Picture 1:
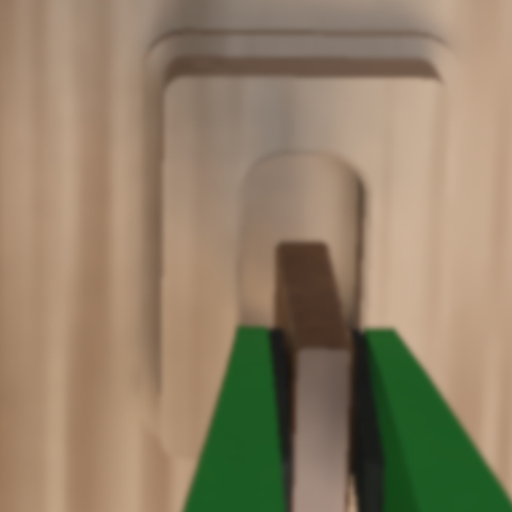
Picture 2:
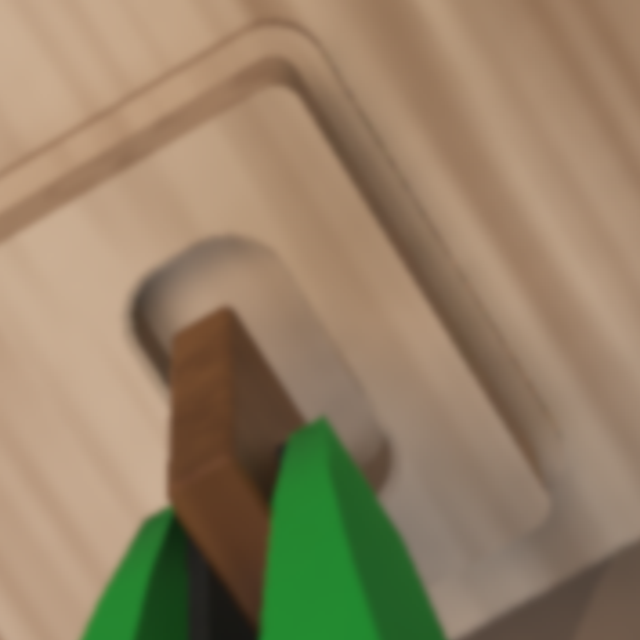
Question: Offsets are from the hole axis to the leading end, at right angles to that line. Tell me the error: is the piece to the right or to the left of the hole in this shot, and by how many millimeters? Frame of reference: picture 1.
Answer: To the left, 1 millimeter
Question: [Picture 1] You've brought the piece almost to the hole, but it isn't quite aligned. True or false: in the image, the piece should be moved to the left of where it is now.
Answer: False
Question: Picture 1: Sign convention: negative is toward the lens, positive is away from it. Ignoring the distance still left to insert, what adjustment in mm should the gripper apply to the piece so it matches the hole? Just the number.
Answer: -2
